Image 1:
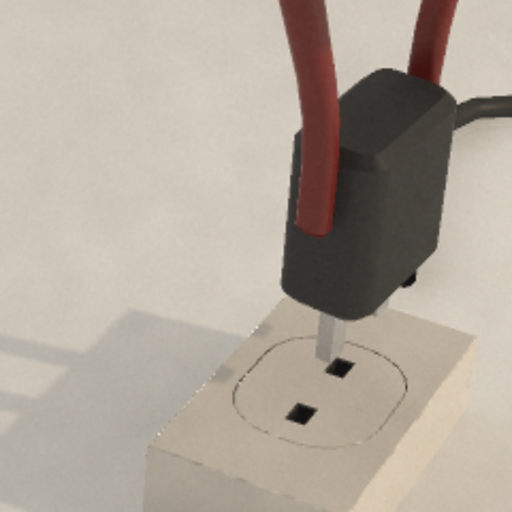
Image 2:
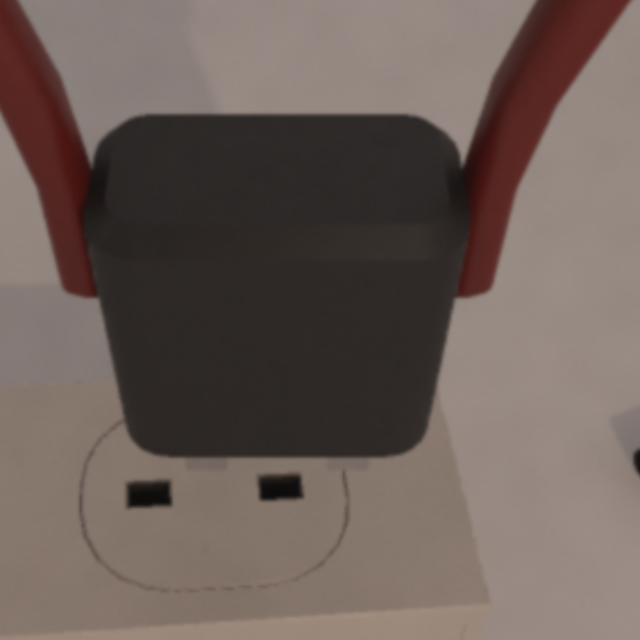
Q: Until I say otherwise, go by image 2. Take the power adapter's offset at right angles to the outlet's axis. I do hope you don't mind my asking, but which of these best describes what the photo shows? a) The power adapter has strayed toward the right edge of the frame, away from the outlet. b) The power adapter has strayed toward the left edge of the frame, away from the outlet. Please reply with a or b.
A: a
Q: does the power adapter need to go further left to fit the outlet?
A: yes
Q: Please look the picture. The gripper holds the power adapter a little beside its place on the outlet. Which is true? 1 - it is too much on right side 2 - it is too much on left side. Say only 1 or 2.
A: 1
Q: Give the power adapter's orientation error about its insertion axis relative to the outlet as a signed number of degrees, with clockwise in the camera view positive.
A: 6°
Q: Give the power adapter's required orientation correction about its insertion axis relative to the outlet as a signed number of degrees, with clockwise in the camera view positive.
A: -6°
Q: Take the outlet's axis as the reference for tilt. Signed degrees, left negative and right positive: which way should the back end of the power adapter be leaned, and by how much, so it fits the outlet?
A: +3°
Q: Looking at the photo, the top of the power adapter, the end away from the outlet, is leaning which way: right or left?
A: left
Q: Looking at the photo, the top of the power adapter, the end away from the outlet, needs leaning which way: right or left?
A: right
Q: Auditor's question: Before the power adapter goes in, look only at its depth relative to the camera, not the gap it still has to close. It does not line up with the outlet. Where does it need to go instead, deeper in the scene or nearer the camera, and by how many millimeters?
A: Deeper in the scene, 1.4 mm
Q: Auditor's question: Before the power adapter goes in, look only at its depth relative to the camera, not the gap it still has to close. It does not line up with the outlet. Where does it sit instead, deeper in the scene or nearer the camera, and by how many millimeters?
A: Nearer the camera, 1.4 mm
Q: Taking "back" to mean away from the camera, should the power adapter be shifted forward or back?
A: back
